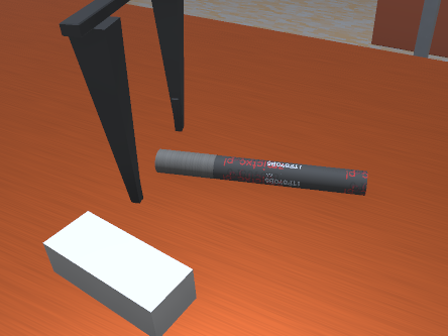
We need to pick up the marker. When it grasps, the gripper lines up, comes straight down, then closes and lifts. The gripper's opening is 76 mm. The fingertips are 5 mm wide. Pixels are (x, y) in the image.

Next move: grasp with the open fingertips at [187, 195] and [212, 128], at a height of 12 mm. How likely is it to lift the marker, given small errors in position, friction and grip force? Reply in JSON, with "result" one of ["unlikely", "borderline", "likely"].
{"result": "borderline"}
